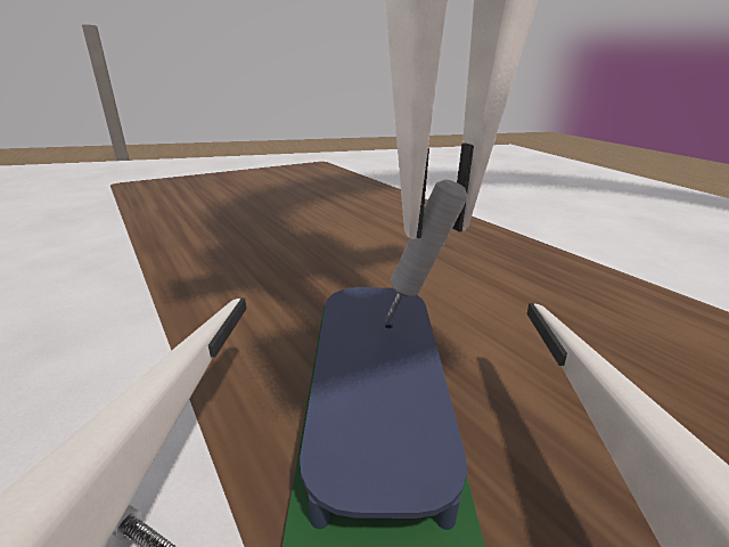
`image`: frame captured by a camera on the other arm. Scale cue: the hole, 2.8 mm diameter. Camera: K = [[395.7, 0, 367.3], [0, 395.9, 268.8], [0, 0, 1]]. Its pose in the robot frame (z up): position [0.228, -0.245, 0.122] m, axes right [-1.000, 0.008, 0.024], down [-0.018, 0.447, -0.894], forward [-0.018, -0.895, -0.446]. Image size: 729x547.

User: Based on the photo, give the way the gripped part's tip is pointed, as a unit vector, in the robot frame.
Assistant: [0.33, -0.05, -0.94]
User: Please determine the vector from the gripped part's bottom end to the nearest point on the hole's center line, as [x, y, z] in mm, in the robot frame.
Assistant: [-1.4, -1.4, 0.0]
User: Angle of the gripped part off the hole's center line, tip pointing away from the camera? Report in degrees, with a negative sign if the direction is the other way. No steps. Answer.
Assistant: 1.2
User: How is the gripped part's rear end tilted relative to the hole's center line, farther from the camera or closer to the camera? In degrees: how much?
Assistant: closer, 1.2°
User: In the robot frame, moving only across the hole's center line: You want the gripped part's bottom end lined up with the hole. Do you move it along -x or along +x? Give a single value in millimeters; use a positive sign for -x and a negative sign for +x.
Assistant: 1
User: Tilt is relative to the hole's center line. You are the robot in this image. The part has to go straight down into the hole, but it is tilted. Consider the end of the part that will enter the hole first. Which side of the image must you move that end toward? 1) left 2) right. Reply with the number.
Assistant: 2
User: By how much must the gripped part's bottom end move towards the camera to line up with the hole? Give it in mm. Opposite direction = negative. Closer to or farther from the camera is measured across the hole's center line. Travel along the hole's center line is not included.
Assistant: -2
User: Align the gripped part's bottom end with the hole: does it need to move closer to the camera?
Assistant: no
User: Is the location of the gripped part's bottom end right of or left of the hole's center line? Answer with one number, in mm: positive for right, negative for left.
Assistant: -1
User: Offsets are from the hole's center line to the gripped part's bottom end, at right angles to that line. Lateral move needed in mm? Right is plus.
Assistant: 1 mm
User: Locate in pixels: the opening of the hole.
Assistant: (388, 325)
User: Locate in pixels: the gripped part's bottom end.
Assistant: (385, 325)
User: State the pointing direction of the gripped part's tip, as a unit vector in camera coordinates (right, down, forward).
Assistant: [-0.35, 0.82, 0.46]
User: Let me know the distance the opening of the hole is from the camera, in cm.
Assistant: 15.0 cm
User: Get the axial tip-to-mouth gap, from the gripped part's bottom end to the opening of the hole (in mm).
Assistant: 1 mm
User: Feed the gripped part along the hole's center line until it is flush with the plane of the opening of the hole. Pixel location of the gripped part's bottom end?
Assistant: (385, 327)
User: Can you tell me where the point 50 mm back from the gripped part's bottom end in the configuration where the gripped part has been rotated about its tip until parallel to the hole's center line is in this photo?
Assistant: (392, 192)
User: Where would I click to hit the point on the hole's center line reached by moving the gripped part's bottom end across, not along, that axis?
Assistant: (389, 322)
